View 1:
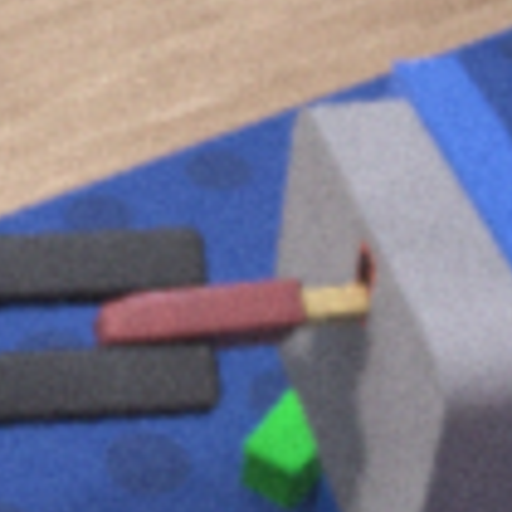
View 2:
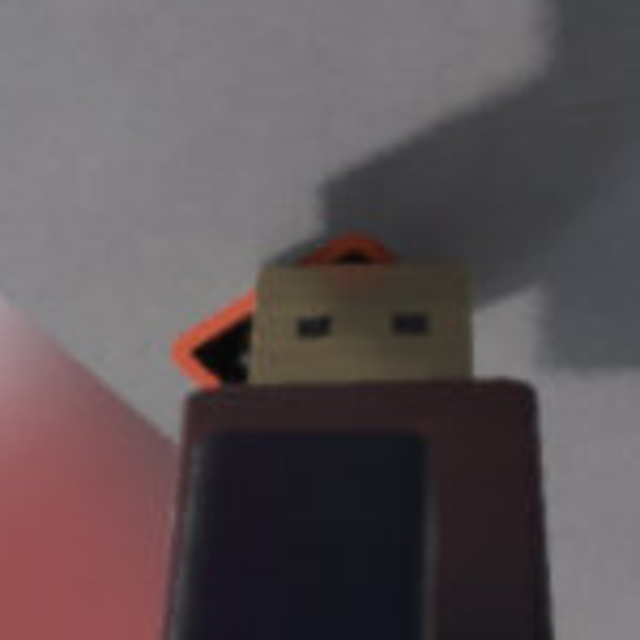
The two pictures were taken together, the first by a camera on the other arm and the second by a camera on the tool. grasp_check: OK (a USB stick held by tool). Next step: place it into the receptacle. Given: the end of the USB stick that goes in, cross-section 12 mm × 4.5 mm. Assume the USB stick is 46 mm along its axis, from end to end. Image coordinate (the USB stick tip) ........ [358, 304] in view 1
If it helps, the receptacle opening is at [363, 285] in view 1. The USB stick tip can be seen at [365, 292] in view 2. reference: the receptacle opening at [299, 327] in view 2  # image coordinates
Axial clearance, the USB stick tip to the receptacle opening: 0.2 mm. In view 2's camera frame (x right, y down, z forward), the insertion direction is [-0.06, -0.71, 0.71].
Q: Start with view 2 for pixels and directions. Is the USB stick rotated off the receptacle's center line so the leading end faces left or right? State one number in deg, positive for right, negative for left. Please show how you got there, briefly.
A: Leading end at [365, 292]
10 mm back along its center line: [364, 409]
If it were straight, that would be at [366, 411]
The difference has a component of 2.1 px left
At about 18.61 px/mm, that's 2.1 / 18.61 = 0.1 mm
Its tail end leans asin(0.1 / 10) = 1° that way, so its leading end points right
=> 1

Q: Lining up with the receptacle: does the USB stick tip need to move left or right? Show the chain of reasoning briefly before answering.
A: Leading end at [365, 292], receptacle at [299, 327]
Gap along the axis ≈ 0.2 mm
Pushed straight in, it lands at [365, 290]
Its miss has a component of 65.6 px right
Scale that way ≈ 17.5 px/mm
Offset = 65.6 / 17.5 = 3.7 mm
=> Left

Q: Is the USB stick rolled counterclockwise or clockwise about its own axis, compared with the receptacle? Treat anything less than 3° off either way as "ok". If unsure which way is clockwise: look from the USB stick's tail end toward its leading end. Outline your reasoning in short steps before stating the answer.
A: Across its leading end, its midline runs from [260, 296] to [471, 289]
Matched to the receptacle, that would run from [284, 342] to [449, 241]
So it's rolled about 35° clockwise
=> Clockwise

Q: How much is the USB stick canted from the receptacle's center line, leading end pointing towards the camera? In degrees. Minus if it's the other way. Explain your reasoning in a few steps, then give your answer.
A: Leading end at [365, 292]
10 mm back along its center line: [364, 409]
If it were straight, that would be at [366, 411]
The difference has a component of 1.8 px towards the camera
At about 13.72 px/mm, that's 1.8 / 13.72 = 0.1 mm
Its tail end leans asin(0.1 / 10) = 1° that way, so its leading end points away from the camera
=> -1

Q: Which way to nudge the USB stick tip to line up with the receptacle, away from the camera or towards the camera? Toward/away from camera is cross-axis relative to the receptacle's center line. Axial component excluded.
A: Away

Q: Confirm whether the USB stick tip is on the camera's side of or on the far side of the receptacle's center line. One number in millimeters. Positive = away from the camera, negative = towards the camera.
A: -2.9
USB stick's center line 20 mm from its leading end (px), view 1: [246, 316]
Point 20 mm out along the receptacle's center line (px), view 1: [249, 295]
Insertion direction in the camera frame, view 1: [0.99, -0.08, 0.08]
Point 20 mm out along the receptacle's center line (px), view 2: [292, 578]
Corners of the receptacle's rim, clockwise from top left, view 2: [185, 351], [357, 244], [415, 302], [245, 404]
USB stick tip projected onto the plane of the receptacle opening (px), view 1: [359, 304]
